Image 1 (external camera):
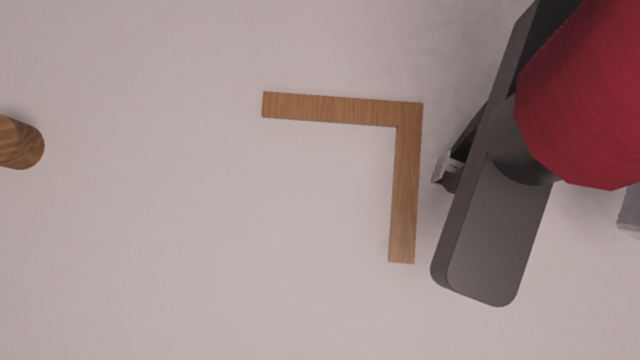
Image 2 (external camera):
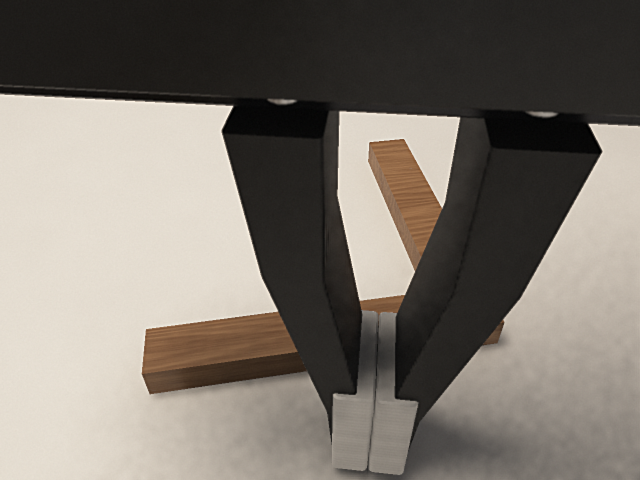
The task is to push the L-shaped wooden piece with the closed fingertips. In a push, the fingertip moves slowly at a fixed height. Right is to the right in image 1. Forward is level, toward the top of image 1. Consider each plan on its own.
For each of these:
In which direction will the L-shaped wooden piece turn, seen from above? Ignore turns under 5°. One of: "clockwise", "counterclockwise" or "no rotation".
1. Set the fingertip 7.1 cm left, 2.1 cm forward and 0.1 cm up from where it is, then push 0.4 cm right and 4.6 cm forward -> clockwise
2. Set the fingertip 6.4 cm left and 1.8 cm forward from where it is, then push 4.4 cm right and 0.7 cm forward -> no rotation
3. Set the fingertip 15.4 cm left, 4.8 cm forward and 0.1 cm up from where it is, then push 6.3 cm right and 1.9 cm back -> no rotation
